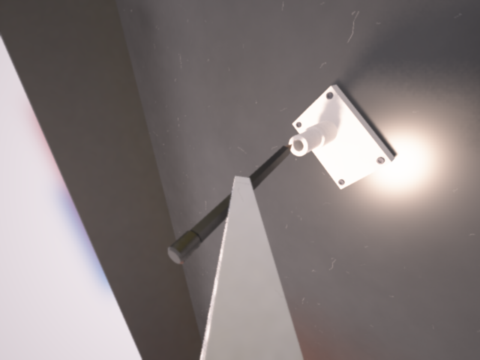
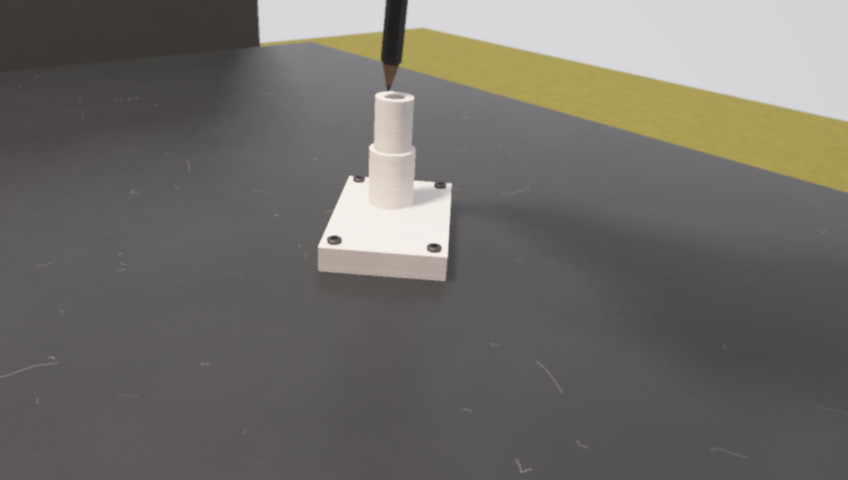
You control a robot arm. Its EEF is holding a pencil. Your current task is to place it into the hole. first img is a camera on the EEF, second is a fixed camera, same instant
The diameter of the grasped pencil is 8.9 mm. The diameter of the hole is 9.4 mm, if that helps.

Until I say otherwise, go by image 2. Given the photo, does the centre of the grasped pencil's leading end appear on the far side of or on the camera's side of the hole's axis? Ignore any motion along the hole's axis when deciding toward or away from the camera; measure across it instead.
Far side

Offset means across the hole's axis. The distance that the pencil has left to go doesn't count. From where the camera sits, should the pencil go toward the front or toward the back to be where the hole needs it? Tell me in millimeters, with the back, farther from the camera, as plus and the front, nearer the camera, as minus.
-4 mm

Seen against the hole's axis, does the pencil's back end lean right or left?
Right

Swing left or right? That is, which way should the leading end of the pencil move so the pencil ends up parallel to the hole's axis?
Right

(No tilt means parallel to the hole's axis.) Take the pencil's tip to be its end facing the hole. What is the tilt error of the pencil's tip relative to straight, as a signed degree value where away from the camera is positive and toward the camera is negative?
+11°

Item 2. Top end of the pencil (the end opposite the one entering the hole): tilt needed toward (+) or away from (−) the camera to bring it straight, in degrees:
-11°
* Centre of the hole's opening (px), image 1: (298, 145)
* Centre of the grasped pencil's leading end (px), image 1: (291, 144)
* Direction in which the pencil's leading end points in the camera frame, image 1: [0.53, -0.47, 0.70]
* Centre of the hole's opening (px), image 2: (394, 96)
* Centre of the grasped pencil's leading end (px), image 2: (388, 91)
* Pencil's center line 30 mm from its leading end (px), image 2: (394, 23)
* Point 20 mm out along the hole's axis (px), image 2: (396, 49)
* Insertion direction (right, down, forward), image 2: [-0.06, 0.90, 0.44]
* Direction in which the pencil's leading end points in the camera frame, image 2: [-0.12, 0.79, 0.60]
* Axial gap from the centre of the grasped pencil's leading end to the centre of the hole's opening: 1 mm
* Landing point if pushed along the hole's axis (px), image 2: (388, 93)
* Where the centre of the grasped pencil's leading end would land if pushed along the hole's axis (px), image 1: (292, 144)
